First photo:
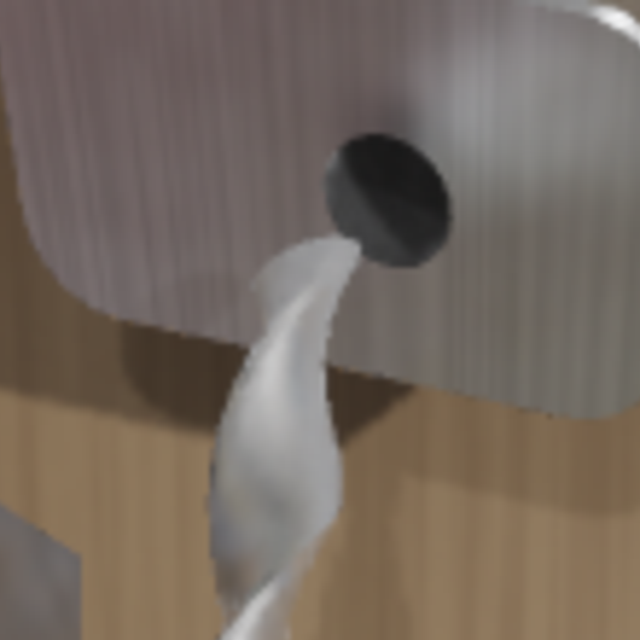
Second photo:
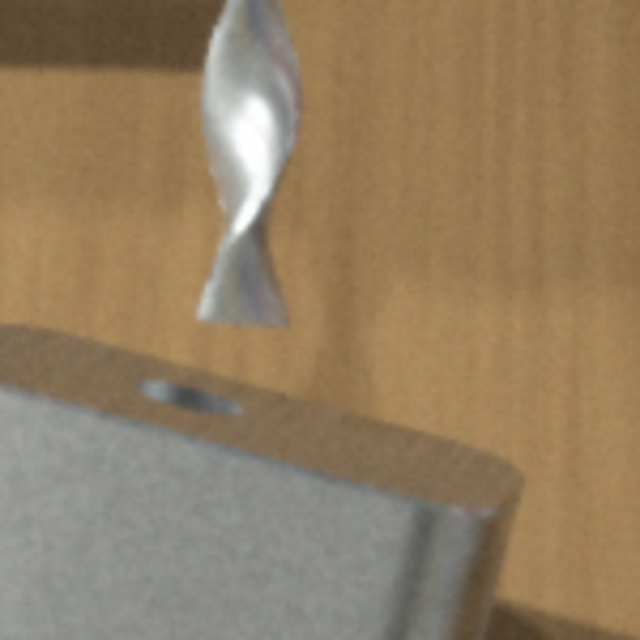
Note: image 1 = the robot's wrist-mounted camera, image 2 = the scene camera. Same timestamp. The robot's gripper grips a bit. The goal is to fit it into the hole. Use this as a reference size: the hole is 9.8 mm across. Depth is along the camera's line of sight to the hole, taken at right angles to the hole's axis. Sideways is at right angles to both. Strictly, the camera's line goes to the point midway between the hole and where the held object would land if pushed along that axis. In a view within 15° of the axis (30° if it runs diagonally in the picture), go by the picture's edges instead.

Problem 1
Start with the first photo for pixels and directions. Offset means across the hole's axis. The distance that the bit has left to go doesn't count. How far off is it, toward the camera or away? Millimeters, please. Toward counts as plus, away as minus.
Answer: -2.3 mm
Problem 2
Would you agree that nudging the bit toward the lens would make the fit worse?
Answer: No
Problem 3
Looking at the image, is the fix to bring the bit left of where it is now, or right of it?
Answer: The fix is to bring it right.
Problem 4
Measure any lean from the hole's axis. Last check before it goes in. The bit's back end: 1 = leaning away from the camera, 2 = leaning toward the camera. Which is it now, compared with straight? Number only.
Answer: 1
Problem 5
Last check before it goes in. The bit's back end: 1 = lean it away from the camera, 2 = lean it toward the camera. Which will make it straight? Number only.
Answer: 2
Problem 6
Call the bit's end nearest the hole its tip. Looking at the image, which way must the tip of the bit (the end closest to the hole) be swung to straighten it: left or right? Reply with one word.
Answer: right
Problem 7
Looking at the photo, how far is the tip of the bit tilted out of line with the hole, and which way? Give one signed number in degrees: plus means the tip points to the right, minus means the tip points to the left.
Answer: -21°
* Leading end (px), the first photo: (306, 268)
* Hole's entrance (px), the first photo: (387, 202)
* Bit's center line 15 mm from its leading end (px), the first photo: (281, 452)
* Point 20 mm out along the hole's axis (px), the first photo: (277, 371)
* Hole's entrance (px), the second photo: (189, 398)
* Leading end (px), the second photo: (243, 322)
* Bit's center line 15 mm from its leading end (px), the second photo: (250, 157)
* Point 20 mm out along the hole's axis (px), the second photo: (242, 183)
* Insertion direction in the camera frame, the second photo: [-0.24, 0.95, 0.18]
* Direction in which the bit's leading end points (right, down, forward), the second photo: [-0.03, 0.99, -0.13]
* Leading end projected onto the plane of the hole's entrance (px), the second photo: (223, 405)
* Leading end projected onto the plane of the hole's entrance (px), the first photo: (348, 205)
